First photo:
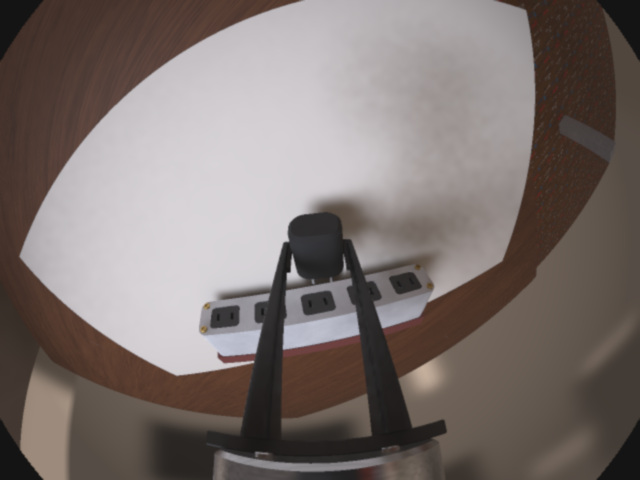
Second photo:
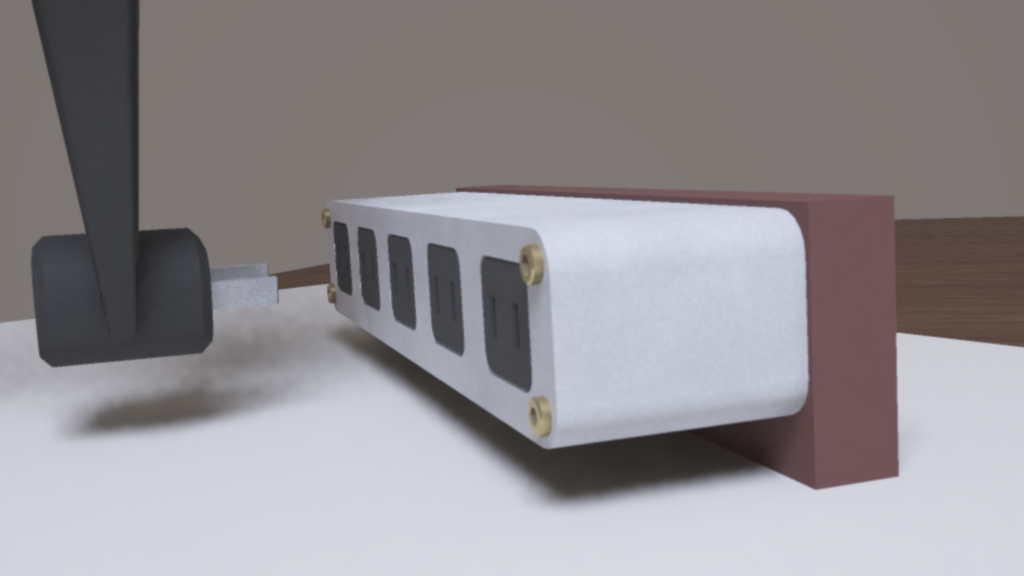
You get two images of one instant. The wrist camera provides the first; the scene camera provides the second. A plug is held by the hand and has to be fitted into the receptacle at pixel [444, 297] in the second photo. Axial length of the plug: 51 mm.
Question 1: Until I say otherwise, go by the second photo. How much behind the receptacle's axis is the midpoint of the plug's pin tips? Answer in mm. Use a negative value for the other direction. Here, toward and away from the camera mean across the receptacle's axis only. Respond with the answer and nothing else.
43.9
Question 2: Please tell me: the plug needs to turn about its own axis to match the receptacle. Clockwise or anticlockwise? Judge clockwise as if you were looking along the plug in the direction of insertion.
anticlockwise
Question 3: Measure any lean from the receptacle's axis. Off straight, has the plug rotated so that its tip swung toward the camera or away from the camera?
Away from the camera
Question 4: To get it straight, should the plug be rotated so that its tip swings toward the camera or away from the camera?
Toward the camera
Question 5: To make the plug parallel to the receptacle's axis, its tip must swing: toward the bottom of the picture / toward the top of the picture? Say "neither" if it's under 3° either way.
neither
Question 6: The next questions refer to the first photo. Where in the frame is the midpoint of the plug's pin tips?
(322, 280)
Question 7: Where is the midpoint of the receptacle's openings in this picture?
(270, 310)
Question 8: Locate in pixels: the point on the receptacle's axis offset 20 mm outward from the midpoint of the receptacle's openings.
(264, 296)
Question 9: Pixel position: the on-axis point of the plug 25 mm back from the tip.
(318, 255)
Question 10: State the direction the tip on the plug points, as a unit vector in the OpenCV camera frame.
[0.10, 0.75, 0.66]
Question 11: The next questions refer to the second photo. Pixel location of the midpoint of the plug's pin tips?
(273, 283)
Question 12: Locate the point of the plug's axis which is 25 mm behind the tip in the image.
(160, 291)
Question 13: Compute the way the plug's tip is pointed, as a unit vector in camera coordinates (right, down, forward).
[0.93, -0.08, 0.35]
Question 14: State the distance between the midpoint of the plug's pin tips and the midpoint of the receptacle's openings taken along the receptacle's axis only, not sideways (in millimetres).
29.0
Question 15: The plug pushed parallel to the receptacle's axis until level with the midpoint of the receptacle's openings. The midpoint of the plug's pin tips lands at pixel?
(396, 272)
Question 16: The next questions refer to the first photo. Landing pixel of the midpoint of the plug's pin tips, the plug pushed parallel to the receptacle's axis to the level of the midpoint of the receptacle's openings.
(323, 302)
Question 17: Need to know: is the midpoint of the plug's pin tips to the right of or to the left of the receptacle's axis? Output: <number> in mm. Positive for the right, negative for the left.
44.2
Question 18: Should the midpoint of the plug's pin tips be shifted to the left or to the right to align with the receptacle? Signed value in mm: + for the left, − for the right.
44.2
